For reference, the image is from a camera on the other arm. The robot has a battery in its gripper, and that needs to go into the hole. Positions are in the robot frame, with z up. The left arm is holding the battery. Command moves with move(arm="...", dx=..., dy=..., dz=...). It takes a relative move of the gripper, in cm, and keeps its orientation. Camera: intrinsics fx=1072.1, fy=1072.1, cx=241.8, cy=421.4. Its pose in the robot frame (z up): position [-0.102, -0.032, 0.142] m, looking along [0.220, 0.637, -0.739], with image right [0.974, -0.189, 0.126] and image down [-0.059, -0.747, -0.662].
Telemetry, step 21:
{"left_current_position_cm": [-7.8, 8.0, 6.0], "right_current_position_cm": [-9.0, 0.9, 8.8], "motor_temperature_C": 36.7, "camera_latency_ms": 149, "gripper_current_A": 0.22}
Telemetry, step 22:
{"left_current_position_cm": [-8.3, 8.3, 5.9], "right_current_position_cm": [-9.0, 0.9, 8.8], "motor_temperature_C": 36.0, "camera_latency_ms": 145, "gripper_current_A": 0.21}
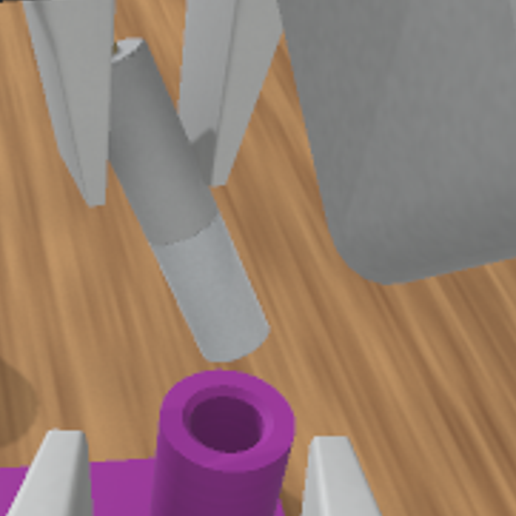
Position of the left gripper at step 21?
[-7.8, 8.0, 6.0]
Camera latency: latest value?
145 ms
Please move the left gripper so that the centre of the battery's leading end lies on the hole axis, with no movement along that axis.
move(arm="left", dx=0.0, dy=-0.2, dz=0.0)
